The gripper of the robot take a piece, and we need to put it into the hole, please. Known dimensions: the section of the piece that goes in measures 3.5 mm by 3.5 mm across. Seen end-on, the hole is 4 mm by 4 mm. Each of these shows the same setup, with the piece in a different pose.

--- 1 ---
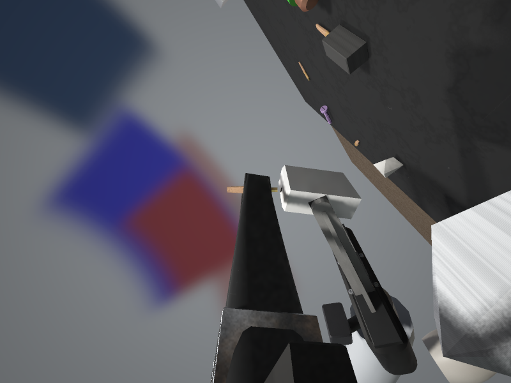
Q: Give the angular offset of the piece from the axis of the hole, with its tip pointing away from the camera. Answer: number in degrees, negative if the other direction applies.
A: -5
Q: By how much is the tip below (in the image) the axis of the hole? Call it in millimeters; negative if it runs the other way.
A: 0
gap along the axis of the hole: 3 mm

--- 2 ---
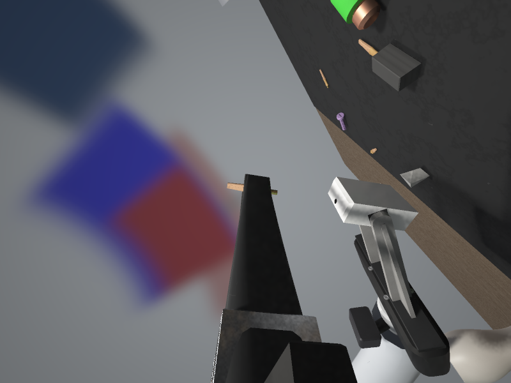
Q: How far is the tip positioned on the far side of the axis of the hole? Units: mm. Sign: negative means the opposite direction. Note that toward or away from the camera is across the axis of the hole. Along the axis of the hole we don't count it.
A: 0
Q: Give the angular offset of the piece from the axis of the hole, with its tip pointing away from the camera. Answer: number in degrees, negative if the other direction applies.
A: 0
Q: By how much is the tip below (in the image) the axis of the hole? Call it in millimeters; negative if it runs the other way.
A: 0
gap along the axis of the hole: 48 mm

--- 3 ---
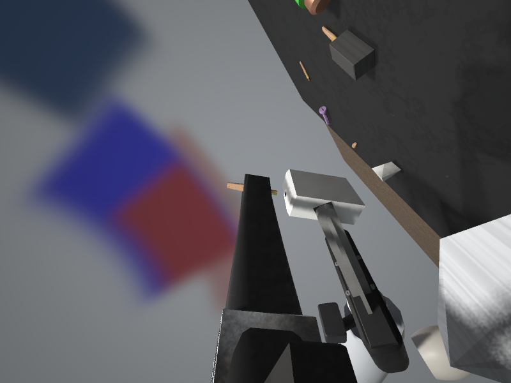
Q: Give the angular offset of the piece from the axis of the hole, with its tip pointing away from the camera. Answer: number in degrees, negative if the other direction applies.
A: -1
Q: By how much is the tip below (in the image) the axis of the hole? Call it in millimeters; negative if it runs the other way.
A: 0
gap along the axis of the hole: 7 mm

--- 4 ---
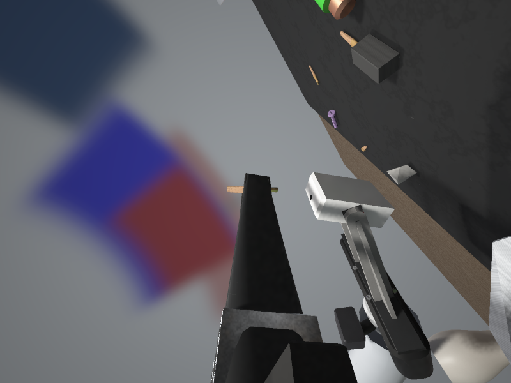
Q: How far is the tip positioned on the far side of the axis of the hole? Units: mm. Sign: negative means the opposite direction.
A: 3
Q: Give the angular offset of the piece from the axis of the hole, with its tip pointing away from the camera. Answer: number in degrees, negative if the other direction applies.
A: -5
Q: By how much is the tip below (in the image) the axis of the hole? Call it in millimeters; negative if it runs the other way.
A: -2
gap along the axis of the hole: 26 mm

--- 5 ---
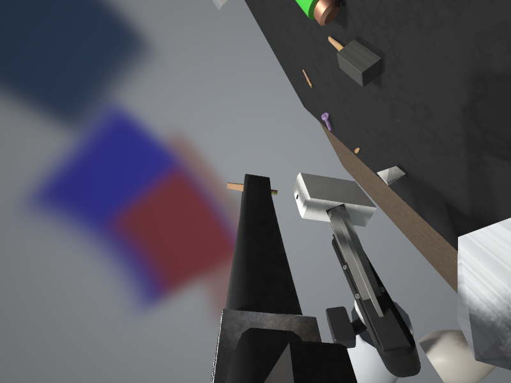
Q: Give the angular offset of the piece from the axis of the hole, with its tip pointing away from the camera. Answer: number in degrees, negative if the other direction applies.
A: 0
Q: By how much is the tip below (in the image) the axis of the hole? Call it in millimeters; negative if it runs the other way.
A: -1
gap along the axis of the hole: 17 mm

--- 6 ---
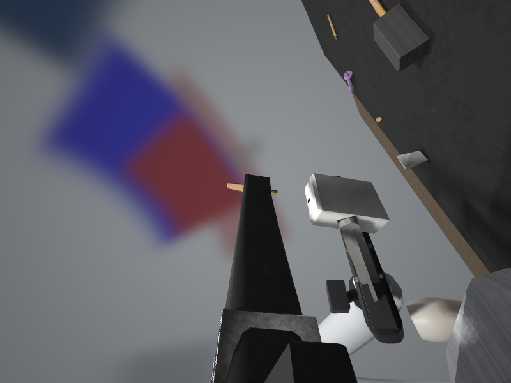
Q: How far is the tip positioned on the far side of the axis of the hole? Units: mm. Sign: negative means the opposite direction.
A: 3
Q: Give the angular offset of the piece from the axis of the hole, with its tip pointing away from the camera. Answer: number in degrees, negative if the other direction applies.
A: -1
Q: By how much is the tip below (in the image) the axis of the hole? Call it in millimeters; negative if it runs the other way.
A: -2
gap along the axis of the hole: 25 mm

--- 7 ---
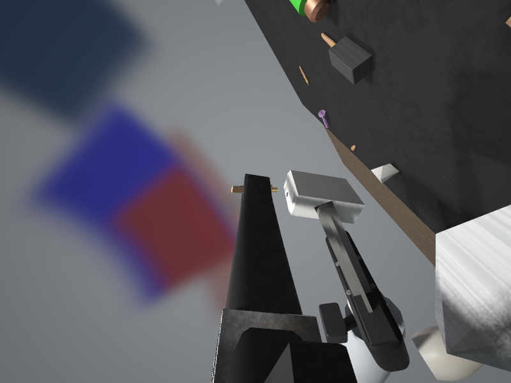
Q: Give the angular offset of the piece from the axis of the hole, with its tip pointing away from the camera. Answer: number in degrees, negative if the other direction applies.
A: 22
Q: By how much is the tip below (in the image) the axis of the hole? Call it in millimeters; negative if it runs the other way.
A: -2
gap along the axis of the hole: 8 mm
